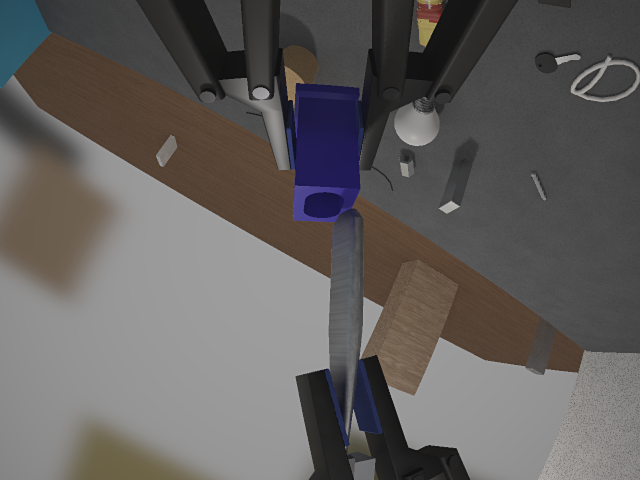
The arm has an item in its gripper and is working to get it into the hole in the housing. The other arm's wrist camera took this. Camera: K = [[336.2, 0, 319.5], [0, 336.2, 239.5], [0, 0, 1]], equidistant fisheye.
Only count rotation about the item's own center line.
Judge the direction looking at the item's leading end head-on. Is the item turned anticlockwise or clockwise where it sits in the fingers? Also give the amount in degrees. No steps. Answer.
Anticlockwise, 10 degrees
